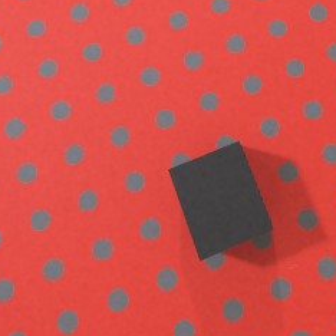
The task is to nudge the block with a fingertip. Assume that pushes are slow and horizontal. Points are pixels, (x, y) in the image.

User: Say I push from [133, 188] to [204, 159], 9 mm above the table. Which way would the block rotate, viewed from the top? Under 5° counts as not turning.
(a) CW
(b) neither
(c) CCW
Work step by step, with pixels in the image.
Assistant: In the image, it goes mostly right.
The center of mass is at [222, 197].
The push's line passes above the center of mass.
Pushing right, above the center of mass, turns it clockwise.
Answer: a
